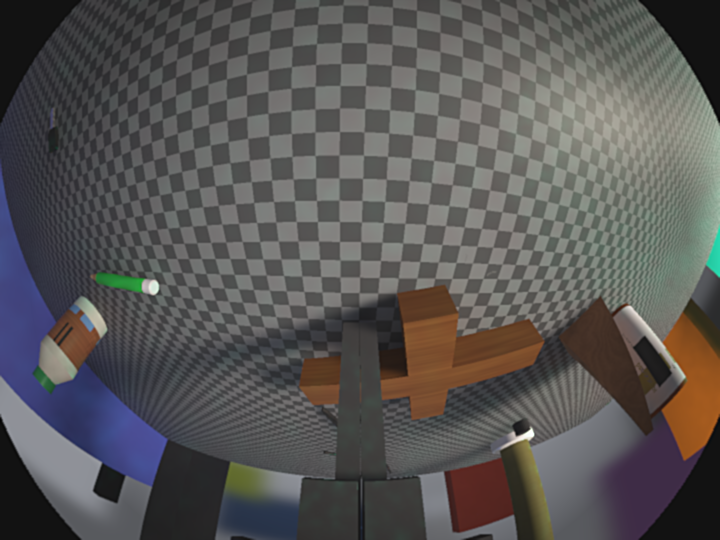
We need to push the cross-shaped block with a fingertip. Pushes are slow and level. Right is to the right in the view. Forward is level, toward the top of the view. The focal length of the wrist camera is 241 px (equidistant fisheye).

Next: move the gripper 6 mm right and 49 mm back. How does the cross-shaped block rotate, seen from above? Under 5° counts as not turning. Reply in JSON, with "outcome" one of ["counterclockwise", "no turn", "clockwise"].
{"outcome": "counterclockwise"}

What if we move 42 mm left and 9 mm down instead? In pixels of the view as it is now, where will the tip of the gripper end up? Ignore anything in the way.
[291, 322]
